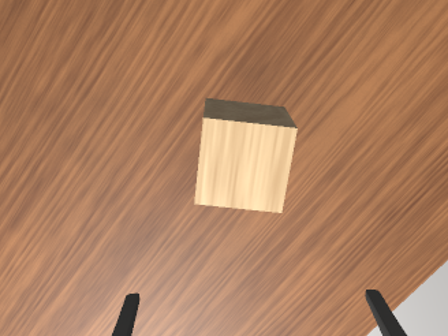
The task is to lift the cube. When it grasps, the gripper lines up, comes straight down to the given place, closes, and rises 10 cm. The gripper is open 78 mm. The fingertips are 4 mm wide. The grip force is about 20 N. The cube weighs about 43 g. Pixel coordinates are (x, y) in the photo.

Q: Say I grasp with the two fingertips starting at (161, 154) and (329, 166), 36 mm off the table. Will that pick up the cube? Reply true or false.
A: true
